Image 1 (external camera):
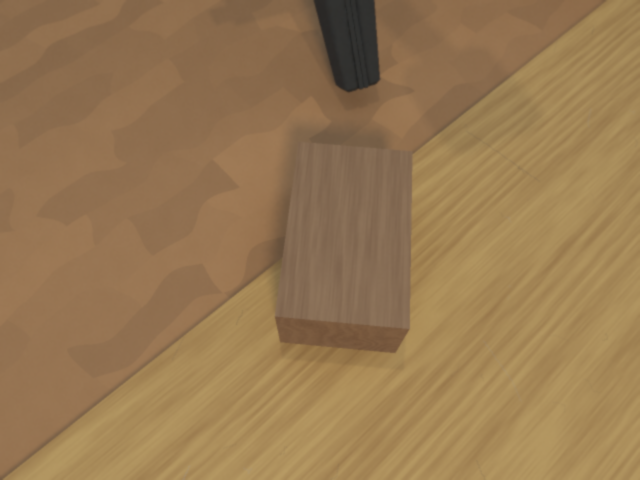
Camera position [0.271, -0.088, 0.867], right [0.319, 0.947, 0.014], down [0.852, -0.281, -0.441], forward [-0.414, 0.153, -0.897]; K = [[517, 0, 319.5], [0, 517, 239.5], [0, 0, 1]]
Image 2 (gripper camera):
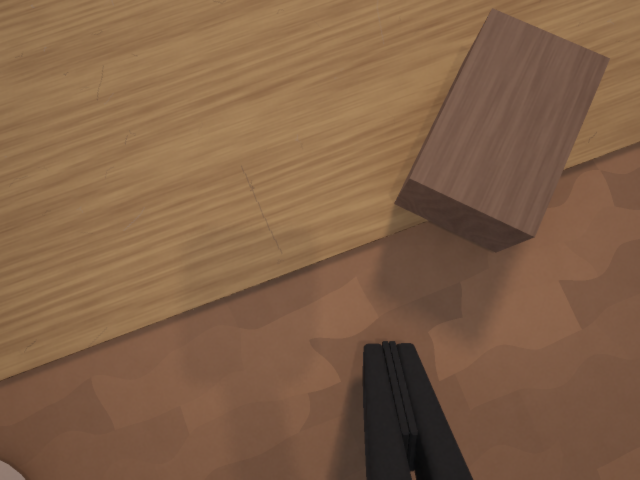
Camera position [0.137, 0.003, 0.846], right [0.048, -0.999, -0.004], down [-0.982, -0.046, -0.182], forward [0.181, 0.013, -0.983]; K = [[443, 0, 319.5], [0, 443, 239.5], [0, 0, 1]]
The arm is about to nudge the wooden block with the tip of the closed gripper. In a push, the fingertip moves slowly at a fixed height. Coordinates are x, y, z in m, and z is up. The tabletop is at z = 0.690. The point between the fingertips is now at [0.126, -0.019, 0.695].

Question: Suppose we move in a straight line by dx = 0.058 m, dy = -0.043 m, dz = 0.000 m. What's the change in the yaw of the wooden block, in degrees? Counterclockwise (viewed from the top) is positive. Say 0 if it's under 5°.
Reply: 27
